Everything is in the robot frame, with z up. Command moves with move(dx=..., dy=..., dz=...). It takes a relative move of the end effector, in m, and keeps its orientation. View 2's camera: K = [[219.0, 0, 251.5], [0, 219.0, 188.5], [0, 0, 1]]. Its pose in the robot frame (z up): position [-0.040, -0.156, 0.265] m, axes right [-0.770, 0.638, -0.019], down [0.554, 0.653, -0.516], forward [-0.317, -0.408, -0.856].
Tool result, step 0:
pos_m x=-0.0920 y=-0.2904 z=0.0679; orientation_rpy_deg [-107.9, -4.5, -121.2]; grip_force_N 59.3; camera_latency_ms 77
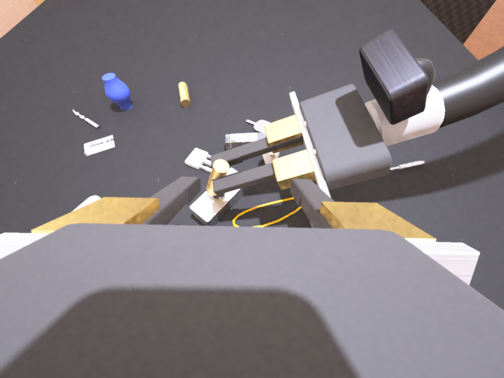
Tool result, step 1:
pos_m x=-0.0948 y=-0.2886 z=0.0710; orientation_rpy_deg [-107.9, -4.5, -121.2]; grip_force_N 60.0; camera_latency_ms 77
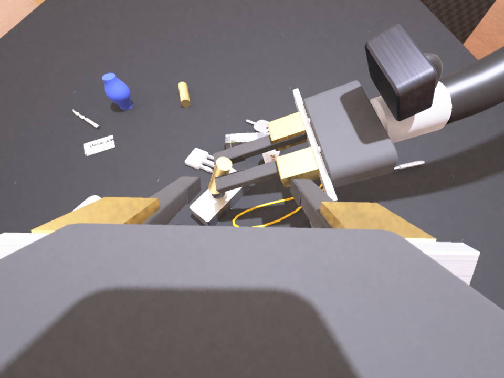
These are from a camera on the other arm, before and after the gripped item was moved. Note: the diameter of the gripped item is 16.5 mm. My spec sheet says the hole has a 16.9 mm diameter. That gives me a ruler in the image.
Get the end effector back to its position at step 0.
move(dx=0.0028, dy=-0.0018, dz=-0.0031)
